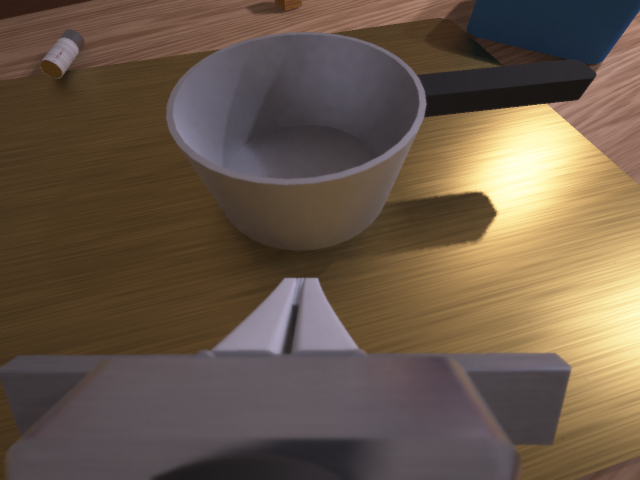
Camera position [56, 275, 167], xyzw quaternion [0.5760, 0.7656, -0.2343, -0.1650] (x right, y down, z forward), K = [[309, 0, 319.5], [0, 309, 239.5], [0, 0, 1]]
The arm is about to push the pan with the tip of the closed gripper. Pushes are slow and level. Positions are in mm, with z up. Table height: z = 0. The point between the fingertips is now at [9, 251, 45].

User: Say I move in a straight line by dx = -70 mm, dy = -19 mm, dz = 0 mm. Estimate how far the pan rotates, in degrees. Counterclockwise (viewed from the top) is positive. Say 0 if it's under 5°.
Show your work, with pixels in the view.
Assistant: The push goes from [301, 293] to [308, 170].
In the view, it goes mostly up.
The center of mass is at [310, 149]. Projected to the push's height, it's at [309, 125].
The push's line passes through the center of mass.
Pushing up, through the center of mass, slides it with almost no turn.
Answer: 0

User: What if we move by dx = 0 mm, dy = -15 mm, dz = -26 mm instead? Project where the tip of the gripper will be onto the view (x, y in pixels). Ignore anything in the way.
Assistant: [276, 306]

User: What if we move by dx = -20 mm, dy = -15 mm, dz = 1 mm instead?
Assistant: [283, 244]

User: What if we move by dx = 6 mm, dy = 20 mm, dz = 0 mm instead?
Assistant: [343, 320]
